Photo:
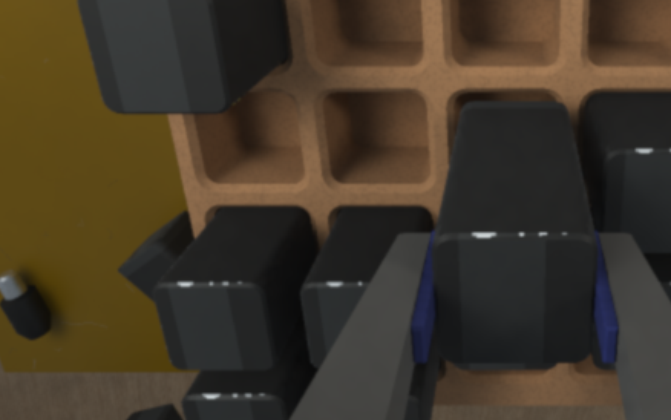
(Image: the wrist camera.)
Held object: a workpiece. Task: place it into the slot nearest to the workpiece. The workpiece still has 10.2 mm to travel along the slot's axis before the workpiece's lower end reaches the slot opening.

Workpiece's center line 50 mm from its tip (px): (514, 268)

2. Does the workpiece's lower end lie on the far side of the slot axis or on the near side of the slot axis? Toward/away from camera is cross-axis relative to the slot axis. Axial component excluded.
Near side

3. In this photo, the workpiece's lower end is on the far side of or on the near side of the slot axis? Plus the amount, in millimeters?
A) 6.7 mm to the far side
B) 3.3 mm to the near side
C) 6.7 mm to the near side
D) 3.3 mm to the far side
B
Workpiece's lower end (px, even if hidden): (514, 148)

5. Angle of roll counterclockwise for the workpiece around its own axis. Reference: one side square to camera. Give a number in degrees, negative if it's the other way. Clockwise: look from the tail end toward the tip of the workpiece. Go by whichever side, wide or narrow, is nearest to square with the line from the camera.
0
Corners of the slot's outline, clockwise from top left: (452, 94), (558, 94), (556, 187), (456, 187)
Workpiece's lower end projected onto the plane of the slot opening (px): (514, 132)
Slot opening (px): (505, 142)

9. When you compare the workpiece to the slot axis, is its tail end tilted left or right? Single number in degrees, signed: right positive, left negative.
0

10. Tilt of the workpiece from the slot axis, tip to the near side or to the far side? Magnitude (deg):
0°
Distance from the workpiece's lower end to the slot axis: 4.2 mm
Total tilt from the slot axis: 0°
